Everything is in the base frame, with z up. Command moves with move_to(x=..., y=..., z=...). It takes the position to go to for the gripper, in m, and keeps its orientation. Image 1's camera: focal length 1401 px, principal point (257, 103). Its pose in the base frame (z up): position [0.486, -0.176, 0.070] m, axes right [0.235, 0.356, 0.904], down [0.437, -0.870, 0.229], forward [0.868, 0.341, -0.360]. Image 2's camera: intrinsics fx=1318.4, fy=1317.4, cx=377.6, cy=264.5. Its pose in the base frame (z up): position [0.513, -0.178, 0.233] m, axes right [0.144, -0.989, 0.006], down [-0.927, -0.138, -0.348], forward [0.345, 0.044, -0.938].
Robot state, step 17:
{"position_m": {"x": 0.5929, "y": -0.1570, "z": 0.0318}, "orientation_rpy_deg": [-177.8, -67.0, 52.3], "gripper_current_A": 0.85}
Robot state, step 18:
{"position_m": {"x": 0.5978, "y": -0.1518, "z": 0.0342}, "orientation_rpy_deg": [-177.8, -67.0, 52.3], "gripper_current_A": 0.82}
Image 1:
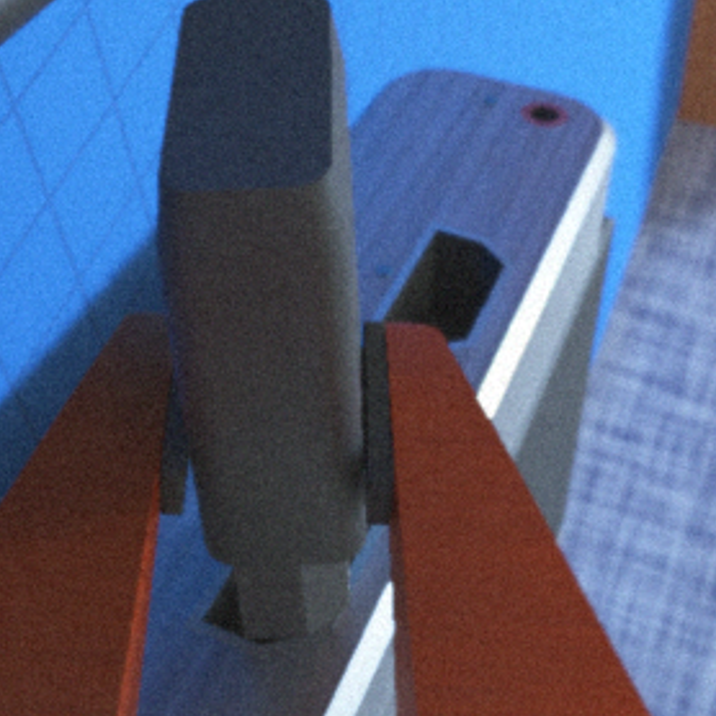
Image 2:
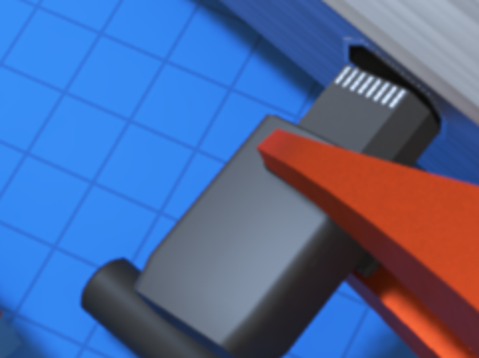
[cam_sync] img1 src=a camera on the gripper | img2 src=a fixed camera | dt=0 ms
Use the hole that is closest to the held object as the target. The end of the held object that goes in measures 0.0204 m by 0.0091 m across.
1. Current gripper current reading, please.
0.82 A
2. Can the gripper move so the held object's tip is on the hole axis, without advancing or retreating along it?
move_to(x=0.5979, y=-0.1516, z=0.0342)
